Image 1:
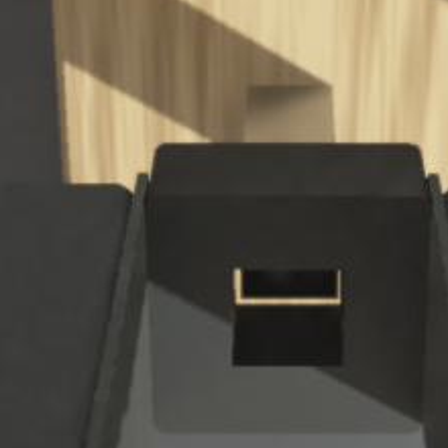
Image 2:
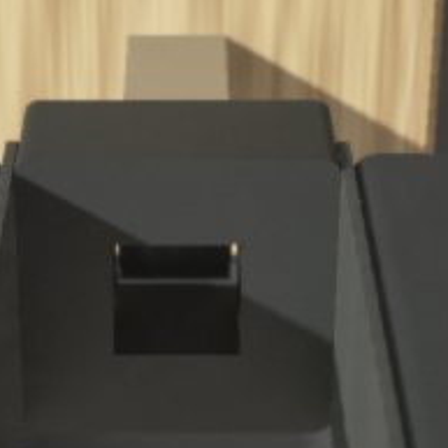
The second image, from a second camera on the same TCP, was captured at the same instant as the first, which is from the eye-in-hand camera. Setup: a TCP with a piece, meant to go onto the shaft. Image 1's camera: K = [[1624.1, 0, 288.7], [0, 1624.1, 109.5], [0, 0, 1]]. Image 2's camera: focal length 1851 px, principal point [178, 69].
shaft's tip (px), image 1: [289, 256]
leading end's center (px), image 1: [287, 257]
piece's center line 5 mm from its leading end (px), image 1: [287, 292]
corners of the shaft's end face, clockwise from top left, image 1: [239, 212], [340, 213], [338, 299], [240, 299]
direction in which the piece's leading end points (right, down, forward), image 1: [0.00, -0.42, 0.91]
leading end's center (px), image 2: [177, 231]
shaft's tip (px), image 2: [175, 230]
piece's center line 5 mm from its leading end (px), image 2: [177, 271]
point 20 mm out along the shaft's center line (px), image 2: [174, 407]
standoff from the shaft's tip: 0.2 mm
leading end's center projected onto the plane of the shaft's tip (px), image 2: [177, 230]
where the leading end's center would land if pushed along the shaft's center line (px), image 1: [287, 256]
